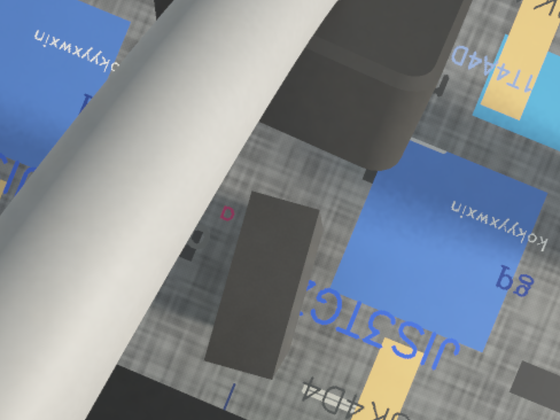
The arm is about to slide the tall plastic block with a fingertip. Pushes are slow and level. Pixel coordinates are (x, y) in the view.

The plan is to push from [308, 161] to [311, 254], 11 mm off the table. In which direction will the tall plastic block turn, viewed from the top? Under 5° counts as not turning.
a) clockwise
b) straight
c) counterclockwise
a
